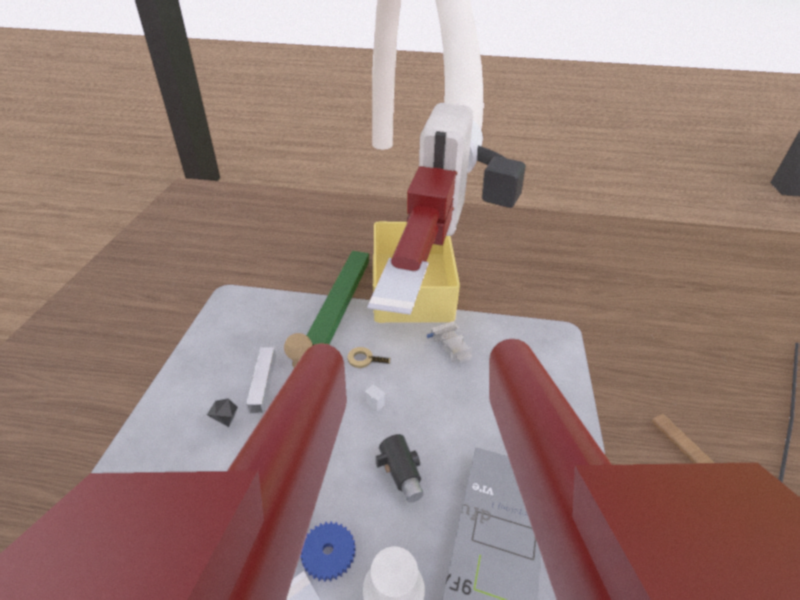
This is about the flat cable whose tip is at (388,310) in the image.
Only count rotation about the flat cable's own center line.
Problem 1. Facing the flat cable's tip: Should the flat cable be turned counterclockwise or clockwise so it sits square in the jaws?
Clockwise
